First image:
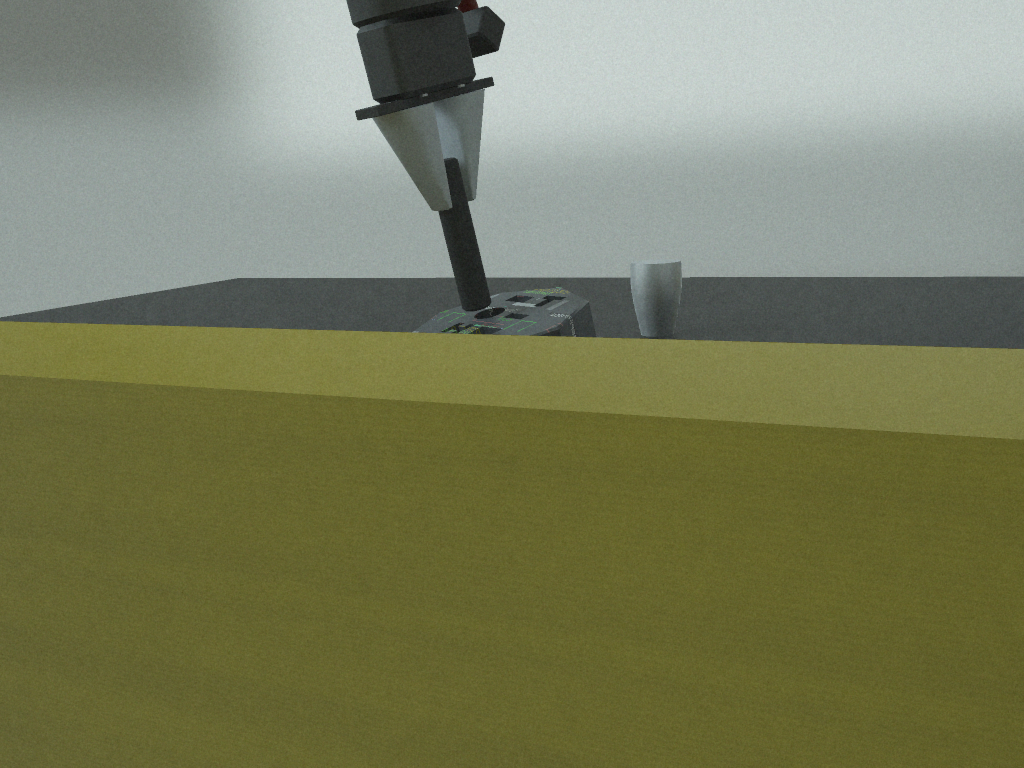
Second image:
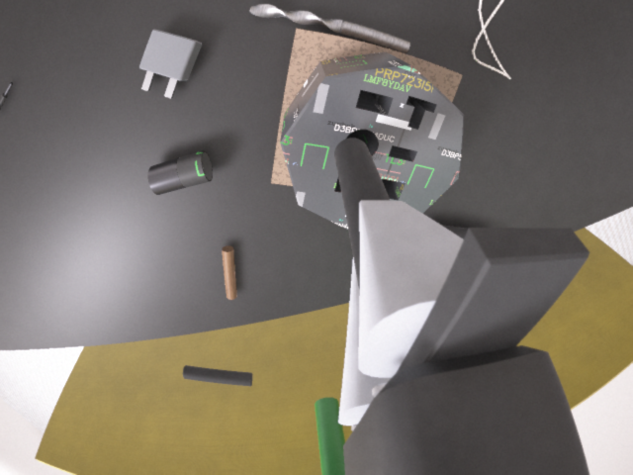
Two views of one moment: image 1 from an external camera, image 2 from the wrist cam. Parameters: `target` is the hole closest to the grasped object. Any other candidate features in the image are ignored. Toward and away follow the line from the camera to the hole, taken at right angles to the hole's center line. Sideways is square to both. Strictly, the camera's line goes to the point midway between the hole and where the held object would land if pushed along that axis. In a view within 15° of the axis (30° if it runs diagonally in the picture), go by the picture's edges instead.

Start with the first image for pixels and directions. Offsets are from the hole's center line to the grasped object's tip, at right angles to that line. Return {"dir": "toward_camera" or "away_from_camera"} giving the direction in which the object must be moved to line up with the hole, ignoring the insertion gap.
{"dir": "toward_camera"}
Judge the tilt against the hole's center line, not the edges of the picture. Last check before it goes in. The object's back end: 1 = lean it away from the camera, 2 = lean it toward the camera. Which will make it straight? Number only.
2
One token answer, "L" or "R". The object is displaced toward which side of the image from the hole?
L
